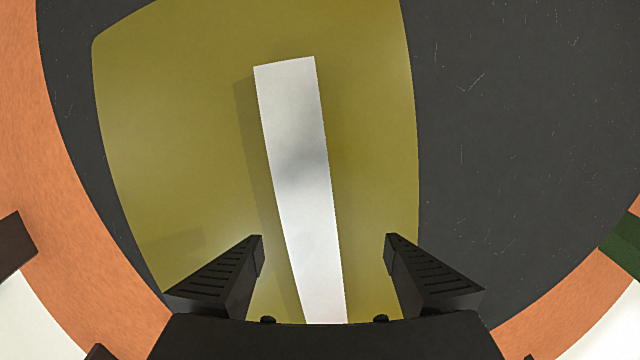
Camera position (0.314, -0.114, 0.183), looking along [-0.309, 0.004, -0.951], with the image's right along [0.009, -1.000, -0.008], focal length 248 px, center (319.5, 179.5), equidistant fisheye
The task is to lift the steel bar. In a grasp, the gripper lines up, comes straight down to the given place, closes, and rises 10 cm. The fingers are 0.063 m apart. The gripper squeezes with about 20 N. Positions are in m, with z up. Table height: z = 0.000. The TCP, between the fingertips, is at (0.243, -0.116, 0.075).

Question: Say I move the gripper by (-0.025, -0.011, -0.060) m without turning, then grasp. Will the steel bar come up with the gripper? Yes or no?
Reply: No

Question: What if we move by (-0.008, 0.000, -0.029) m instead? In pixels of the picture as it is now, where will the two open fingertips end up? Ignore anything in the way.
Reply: (274, 232) and (372, 231)

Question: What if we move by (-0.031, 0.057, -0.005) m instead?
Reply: (188, 274) and (280, 283)

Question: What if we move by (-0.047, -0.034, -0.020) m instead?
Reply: (326, 288) and (414, 283)

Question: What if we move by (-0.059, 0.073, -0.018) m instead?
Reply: (187, 289) and (264, 298)
